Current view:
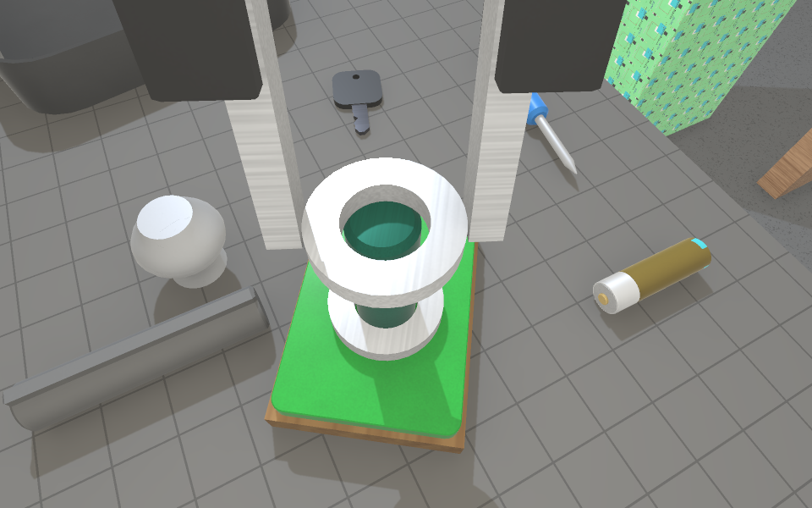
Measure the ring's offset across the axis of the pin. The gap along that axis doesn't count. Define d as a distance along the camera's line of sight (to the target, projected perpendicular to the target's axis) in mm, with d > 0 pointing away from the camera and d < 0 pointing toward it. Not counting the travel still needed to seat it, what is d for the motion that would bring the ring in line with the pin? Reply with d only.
5.5
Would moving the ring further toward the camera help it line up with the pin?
No
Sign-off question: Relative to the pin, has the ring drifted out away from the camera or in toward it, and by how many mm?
In toward the camera, 5.5 mm
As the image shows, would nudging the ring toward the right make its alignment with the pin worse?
Yes
